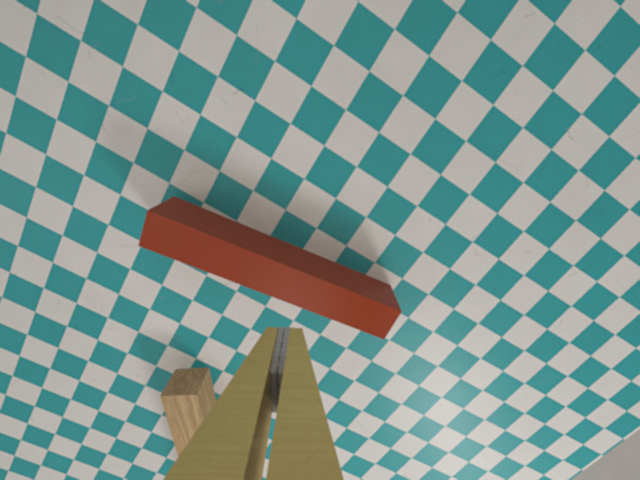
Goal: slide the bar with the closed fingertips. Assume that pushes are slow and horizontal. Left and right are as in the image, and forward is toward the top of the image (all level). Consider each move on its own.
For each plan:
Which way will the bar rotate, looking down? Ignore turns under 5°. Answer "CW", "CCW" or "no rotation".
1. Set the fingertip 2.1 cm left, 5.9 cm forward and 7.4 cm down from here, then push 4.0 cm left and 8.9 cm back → CCW
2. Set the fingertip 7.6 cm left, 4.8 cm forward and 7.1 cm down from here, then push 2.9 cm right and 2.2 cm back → no rotation
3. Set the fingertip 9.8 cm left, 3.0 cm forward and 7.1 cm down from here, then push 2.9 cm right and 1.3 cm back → no rotation
